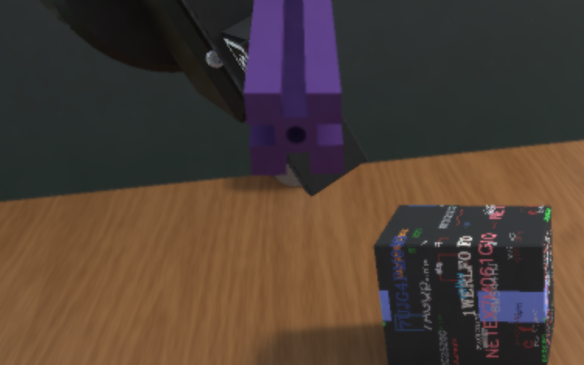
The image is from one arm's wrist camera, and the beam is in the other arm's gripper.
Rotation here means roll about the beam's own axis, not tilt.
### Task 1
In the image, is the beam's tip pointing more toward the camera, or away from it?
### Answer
Toward

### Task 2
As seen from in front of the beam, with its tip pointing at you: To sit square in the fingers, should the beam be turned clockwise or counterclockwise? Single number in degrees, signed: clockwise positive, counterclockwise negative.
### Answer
-25.2

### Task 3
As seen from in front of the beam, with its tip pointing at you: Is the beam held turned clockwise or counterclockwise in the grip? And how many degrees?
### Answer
Clockwise, 25.2°

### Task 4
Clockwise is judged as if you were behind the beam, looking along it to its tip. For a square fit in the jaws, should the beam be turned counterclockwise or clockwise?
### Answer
Clockwise
